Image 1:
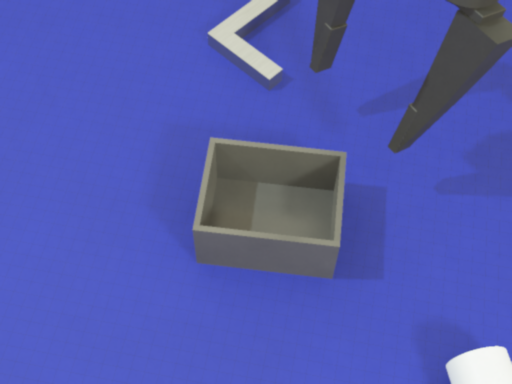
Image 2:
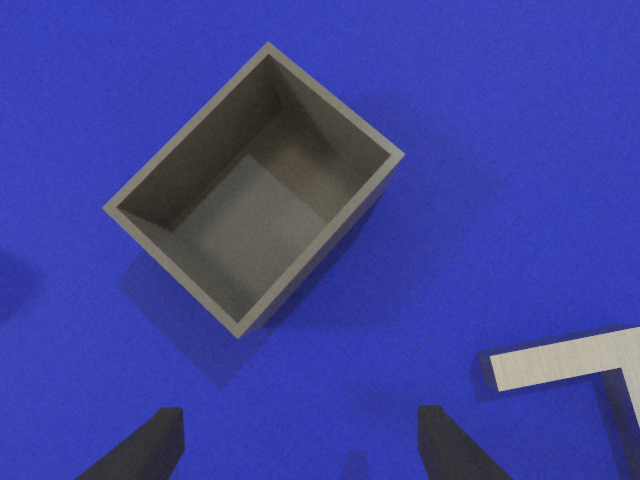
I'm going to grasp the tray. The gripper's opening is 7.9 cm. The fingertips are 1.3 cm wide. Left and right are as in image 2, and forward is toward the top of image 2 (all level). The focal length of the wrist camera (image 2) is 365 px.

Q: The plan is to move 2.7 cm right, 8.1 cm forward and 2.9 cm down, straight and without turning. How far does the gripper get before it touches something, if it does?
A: About 3.1 cm

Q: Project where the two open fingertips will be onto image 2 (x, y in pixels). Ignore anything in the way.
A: (279, 214) and (455, 211)
